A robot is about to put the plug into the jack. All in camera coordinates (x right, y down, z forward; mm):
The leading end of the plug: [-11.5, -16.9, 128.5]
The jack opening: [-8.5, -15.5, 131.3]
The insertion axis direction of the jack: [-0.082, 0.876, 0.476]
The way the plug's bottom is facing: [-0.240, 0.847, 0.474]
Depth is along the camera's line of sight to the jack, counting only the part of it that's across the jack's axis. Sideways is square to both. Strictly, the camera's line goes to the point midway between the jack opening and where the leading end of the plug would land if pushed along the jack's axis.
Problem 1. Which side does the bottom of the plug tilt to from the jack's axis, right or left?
left
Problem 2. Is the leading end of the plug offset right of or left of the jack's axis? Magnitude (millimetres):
left, 3 mm
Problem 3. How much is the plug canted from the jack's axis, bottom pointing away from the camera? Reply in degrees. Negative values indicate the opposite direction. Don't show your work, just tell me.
1.2
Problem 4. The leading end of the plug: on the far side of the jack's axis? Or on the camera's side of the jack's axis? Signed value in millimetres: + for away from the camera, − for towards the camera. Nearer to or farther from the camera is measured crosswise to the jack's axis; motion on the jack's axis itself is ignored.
-2
